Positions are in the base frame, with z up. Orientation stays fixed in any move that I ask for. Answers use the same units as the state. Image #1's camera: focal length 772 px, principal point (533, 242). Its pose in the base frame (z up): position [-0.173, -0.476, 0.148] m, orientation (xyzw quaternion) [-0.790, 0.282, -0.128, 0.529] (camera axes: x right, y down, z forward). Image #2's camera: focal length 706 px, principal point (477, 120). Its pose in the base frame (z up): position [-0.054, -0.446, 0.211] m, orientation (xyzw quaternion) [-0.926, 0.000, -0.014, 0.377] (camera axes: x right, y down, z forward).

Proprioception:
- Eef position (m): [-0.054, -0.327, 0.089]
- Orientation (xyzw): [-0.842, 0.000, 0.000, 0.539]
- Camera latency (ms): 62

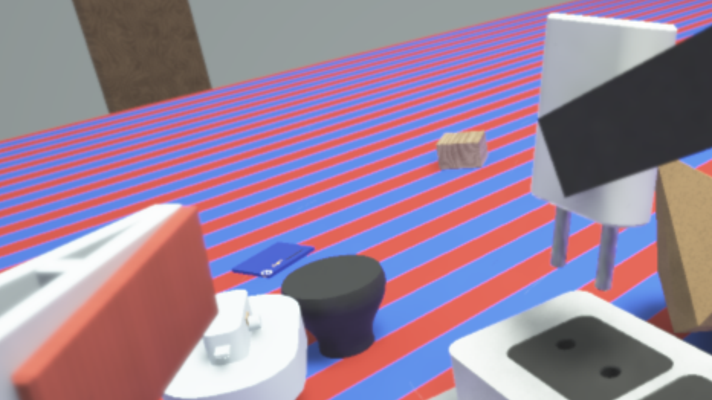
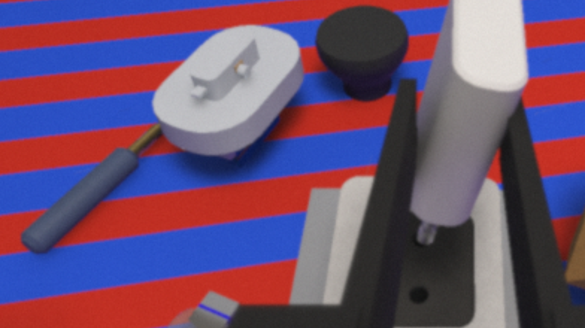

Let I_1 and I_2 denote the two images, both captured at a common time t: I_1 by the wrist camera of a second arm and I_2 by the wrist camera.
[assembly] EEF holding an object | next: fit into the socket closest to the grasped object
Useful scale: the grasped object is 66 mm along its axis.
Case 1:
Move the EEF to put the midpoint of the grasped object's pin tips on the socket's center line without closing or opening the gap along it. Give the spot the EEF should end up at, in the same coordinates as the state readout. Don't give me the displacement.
[-0.056, -0.330, 0.089]
